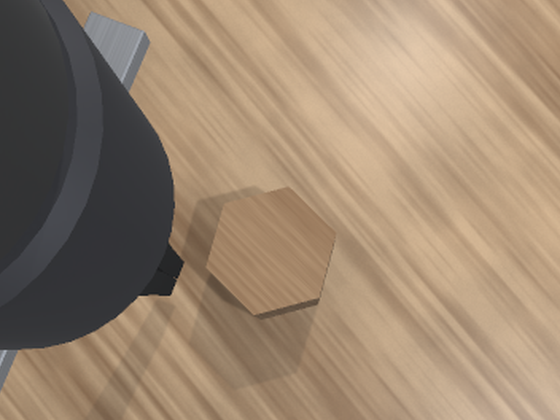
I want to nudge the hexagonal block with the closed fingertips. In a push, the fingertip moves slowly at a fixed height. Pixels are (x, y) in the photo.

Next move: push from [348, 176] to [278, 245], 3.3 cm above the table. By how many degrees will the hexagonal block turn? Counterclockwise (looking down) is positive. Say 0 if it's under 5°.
0
